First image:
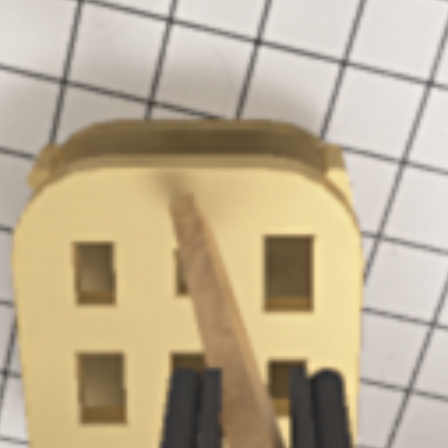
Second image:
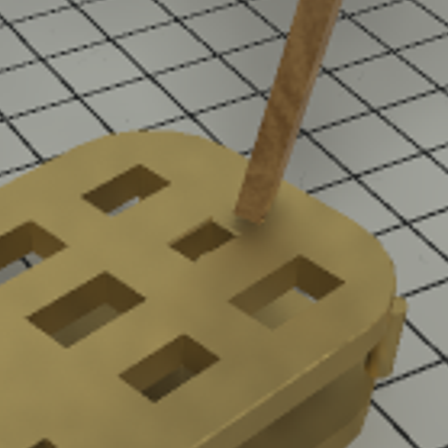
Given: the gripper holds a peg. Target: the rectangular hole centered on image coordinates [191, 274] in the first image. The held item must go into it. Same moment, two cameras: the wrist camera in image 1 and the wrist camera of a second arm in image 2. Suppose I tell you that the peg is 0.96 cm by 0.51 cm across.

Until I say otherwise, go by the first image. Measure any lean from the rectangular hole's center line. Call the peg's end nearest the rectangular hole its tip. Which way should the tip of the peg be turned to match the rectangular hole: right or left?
Right

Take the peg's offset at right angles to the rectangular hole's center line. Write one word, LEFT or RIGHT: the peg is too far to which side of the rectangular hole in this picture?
LEFT

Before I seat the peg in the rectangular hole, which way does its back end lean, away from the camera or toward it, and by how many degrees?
Toward the camera, by 5 degrees.

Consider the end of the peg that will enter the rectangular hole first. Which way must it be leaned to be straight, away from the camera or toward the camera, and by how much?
Toward the camera, 5°

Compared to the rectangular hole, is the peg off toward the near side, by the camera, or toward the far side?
Toward the near side, 12.5 mm.

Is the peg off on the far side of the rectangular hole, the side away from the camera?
No

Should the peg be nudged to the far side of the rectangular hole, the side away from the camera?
Yes

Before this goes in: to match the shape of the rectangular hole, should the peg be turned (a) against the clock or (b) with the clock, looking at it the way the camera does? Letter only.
b

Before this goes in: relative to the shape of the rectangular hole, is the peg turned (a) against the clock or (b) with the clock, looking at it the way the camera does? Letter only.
a
